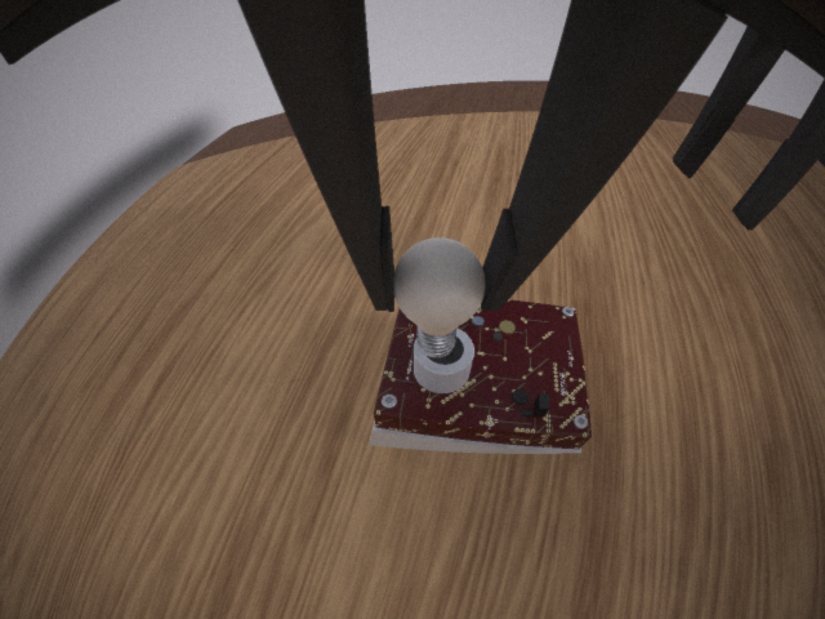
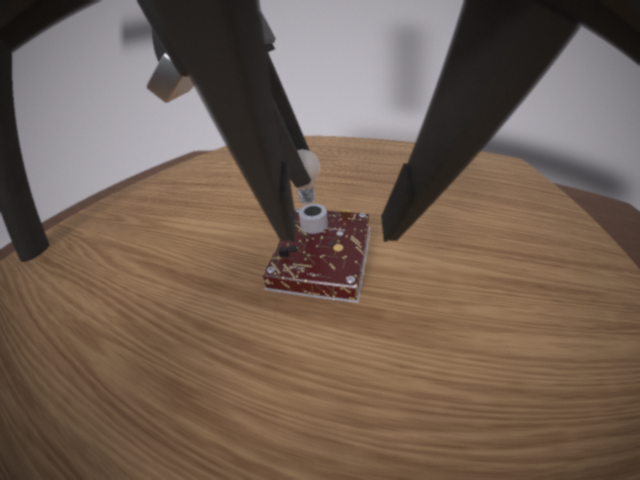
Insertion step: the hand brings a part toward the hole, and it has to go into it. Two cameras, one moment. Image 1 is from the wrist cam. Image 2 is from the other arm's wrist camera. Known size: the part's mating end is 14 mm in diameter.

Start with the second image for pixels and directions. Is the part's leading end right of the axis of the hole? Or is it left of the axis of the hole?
left
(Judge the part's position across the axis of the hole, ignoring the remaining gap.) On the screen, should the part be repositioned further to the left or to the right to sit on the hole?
It should be repositioned further to the right.
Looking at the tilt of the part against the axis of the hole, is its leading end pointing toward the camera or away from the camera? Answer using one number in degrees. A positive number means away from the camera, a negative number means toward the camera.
-1.3
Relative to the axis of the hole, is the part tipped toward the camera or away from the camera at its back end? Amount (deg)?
away, 1.3 degrees
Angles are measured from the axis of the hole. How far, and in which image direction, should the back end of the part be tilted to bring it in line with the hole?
1.6° to the right
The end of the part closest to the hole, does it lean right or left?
It leans right.
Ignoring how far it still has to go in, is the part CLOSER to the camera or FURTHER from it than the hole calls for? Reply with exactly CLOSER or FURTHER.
FURTHER
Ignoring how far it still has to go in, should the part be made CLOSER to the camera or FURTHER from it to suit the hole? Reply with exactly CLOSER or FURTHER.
CLOSER
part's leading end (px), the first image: (436, 342)
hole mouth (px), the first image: (444, 348)
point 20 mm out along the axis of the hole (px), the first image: (447, 314)
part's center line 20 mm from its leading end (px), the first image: (438, 307)
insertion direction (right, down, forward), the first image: [0.00, 0.67, 0.74]
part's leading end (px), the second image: (307, 199)
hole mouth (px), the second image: (312, 211)
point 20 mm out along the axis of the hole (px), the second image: (310, 190)
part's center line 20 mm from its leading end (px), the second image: (304, 178)
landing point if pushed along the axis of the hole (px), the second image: (308, 208)
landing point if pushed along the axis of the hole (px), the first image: (434, 357)
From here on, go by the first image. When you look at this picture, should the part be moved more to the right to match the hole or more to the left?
right
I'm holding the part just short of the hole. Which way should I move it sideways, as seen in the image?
Right.
